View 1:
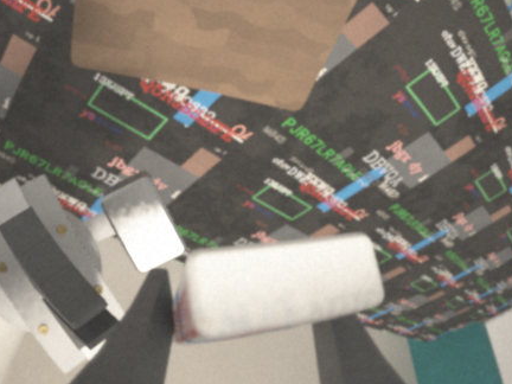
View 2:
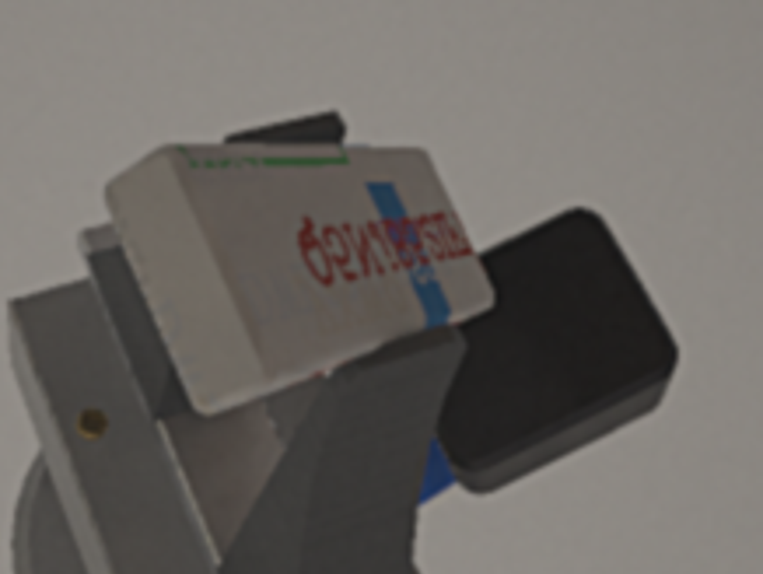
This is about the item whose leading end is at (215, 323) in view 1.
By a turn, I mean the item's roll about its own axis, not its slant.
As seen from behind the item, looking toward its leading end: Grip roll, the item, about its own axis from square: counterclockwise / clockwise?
counterclockwise
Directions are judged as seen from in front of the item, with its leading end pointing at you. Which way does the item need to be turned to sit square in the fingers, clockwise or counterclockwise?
counterclockwise
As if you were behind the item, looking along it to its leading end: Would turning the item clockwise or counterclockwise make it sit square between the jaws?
clockwise
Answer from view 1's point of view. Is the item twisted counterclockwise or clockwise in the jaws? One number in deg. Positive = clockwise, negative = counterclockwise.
-10
